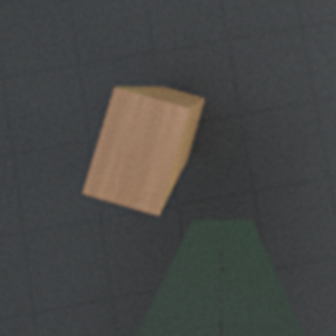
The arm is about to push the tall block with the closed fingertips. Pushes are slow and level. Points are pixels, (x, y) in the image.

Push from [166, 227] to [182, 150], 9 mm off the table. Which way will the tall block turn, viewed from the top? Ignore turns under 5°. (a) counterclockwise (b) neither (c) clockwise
a
